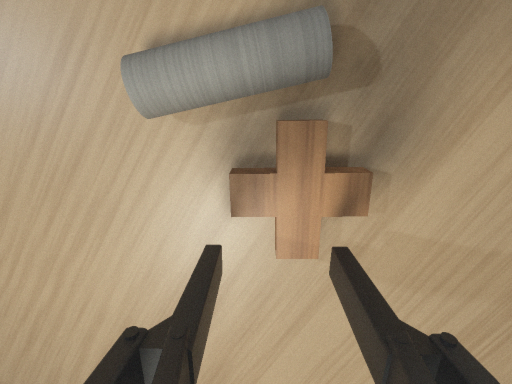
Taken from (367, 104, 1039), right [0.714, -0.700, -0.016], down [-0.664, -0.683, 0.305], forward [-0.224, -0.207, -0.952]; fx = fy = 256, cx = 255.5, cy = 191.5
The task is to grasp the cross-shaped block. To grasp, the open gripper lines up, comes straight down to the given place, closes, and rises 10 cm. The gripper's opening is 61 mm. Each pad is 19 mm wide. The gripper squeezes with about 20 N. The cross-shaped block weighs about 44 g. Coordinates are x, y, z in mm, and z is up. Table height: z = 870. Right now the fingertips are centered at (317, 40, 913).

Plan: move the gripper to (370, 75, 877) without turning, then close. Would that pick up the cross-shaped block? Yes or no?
Yes
